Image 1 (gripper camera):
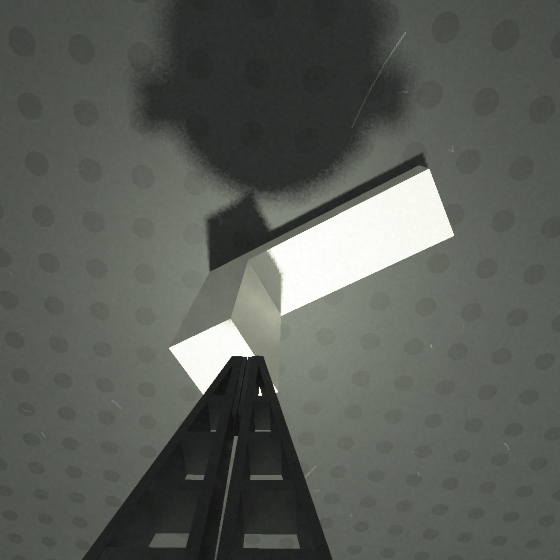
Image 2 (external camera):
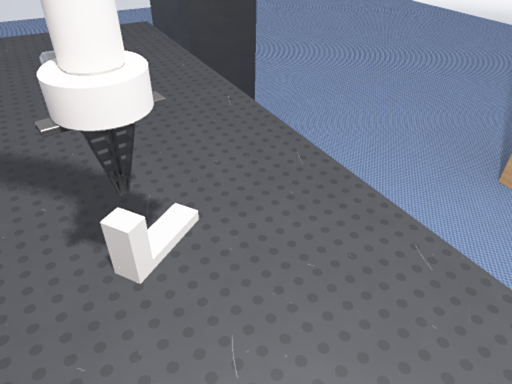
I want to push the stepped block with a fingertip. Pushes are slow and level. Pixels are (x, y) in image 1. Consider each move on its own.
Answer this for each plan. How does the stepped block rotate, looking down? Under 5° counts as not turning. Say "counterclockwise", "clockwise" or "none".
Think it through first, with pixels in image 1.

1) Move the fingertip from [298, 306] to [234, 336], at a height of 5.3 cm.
Center of mass: [284, 287]
Looking along the push, its line passes 0.2 cm right of the center of mass.
That leaves almost no lever to turn it.
Answer: none

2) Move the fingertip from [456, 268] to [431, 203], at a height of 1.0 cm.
Center of mass: [284, 287]
Looking along the push, its line passes 7.3 cm right of the center of mass.
Pushing on the right turns it counterclockwise.
Answer: counterclockwise
